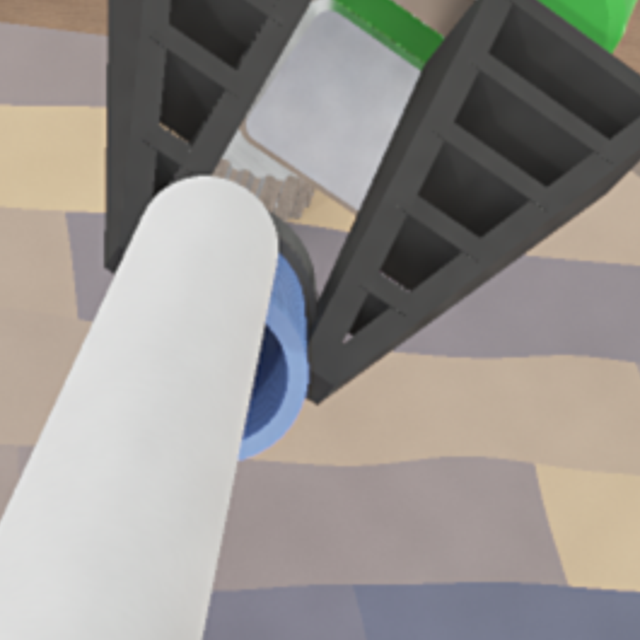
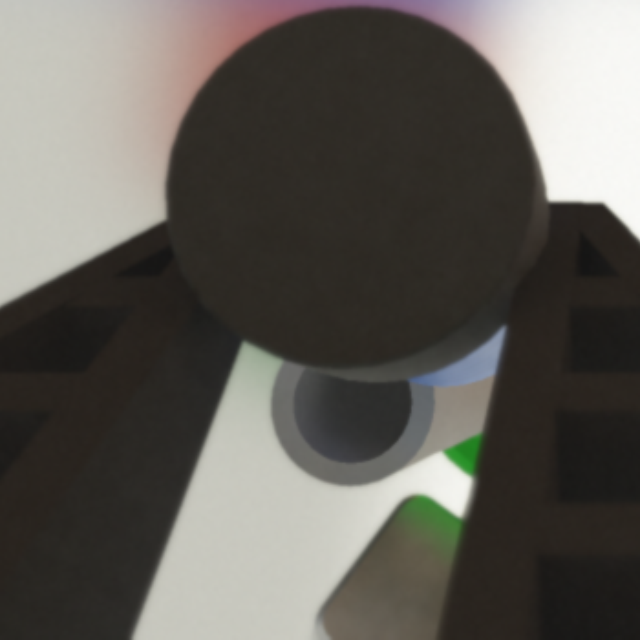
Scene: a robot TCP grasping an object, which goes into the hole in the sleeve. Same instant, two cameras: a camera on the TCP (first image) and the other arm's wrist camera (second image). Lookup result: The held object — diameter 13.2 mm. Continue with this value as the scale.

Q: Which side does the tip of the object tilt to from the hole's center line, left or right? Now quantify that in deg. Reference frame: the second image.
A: 0 degrees
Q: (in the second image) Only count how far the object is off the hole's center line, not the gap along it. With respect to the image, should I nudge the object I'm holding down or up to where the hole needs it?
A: up
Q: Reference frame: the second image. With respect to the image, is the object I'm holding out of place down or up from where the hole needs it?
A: down
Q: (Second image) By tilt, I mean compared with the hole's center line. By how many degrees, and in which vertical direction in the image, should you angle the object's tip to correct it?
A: 5° up
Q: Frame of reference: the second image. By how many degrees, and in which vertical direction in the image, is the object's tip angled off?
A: 5° down
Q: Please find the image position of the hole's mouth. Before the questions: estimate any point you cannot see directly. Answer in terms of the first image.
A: (216, 374)
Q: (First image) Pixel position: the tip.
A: (207, 246)
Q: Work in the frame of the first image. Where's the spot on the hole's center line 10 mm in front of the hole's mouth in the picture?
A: (212, 401)
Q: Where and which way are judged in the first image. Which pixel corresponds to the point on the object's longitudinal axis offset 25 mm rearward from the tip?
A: (183, 322)
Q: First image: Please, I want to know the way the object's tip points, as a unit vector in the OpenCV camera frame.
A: [0.00, -0.42, 0.91]
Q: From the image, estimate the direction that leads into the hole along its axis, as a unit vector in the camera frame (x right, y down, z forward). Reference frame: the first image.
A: [-0.06, -0.36, 0.93]
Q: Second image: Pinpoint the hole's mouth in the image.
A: (447, 276)
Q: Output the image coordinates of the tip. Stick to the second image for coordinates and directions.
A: (352, 402)
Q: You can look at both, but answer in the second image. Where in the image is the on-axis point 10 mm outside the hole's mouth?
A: (462, 291)
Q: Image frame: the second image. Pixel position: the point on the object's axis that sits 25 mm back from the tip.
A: (403, 393)
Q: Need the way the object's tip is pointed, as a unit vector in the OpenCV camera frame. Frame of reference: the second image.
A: [0.00, -0.14, -0.99]
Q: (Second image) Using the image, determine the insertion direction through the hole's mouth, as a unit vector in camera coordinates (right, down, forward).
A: [0.00, -0.23, -0.97]
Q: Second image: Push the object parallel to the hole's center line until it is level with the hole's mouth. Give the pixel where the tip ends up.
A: (350, 402)
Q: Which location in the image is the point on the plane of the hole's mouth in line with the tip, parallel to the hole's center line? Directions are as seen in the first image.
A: (208, 245)
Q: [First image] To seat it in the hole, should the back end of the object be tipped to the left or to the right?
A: right
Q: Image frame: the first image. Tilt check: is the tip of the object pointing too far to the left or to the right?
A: right
